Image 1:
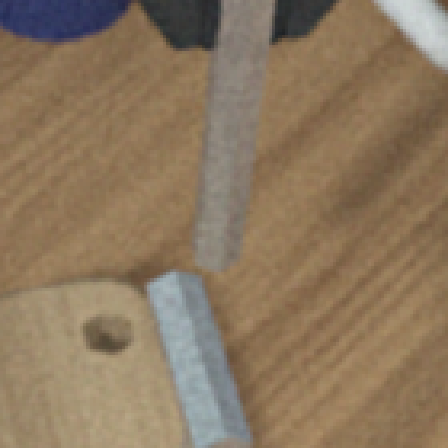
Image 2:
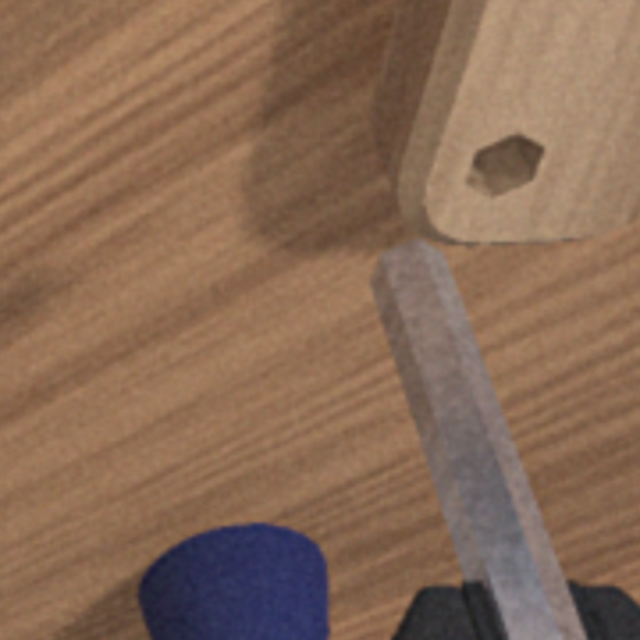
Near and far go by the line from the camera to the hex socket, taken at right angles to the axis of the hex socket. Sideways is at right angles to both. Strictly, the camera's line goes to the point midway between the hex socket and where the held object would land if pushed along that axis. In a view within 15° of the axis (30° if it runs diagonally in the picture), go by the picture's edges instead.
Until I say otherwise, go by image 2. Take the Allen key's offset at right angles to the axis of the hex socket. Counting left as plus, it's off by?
9.7 mm

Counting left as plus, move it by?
-9.7 mm

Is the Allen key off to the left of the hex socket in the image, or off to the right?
It's off to the left.

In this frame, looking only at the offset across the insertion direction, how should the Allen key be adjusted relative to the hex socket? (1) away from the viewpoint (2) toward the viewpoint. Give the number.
1
